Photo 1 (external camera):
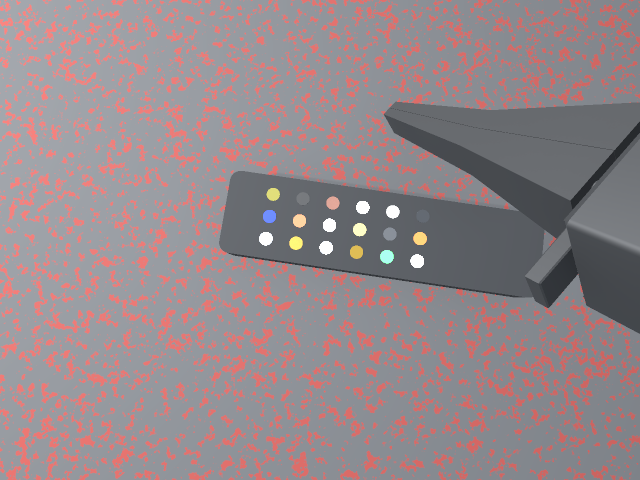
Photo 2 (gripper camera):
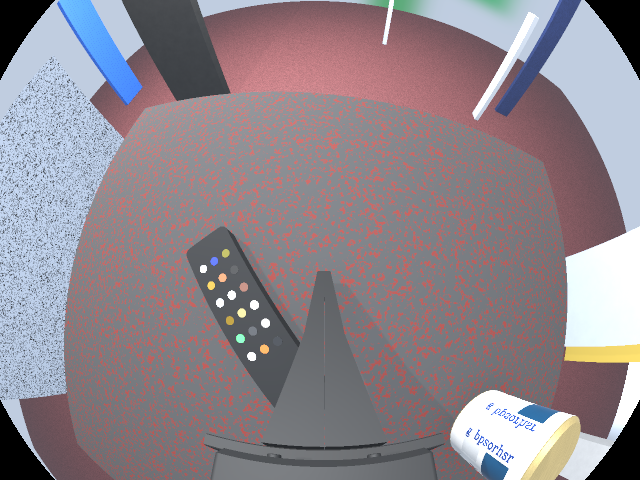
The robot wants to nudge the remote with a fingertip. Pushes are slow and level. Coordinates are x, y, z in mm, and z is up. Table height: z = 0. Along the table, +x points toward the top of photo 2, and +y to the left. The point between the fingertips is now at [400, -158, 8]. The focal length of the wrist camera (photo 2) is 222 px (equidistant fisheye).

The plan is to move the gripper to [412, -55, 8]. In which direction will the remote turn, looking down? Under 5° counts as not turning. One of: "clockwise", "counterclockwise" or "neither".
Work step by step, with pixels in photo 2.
The push goes from [323, 277] to [206, 260].
In photo 2, it goes mostly left.
The center of mass is at [253, 325].
The push's line passes above the center of mass.
Pushing left, above the center of mass, turns it counterclockwise.
Answer: counterclockwise

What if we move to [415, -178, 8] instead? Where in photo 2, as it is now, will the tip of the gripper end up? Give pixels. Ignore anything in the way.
[349, 257]

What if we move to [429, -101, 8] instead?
[255, 241]

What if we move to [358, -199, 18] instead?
[380, 330]
